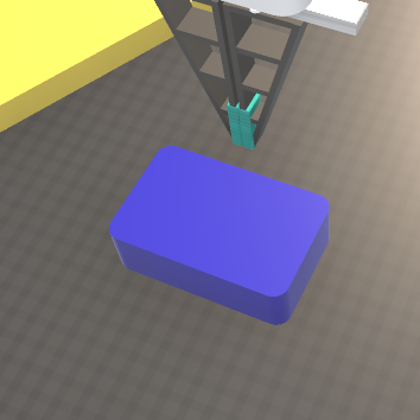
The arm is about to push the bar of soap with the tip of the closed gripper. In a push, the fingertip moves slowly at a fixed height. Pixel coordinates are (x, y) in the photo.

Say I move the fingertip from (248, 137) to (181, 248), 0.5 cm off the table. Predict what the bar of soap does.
It slides, and turns counterclockwise by about 25° (seen from above).
